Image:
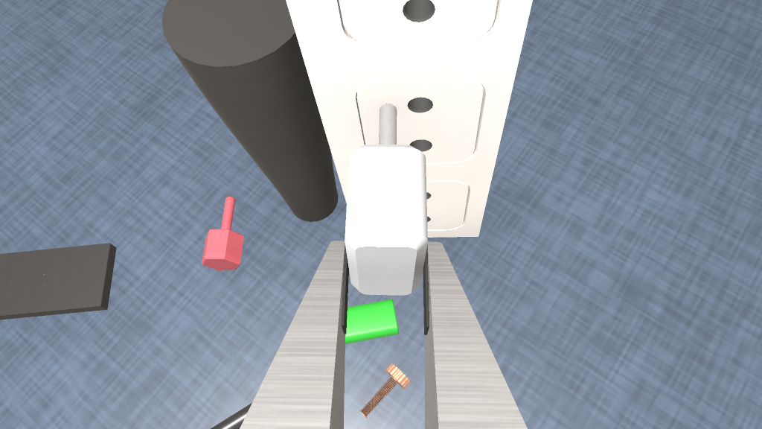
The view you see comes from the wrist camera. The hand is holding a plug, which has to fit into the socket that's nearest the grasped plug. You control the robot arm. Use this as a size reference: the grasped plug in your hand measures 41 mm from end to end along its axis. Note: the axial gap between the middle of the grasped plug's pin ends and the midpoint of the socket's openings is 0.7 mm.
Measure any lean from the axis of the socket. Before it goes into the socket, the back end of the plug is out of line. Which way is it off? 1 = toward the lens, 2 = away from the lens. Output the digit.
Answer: 1

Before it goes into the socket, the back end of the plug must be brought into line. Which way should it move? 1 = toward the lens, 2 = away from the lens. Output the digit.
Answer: 2

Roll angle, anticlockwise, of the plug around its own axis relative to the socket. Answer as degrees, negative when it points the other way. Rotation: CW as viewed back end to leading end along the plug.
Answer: -4

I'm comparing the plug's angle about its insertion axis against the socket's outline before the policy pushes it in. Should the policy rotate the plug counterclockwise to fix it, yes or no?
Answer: Yes.

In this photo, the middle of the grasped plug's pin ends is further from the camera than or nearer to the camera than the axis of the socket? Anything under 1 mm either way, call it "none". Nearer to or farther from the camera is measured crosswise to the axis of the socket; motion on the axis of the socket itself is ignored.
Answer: none

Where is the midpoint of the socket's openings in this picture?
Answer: [420, 126]

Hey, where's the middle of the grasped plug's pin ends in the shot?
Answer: [387, 130]

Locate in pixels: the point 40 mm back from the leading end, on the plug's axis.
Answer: [385, 268]

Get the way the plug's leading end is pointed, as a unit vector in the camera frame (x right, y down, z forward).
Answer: [0.02, -0.88, 0.47]

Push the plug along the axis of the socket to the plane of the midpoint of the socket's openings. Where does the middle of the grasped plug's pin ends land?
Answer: [387, 128]
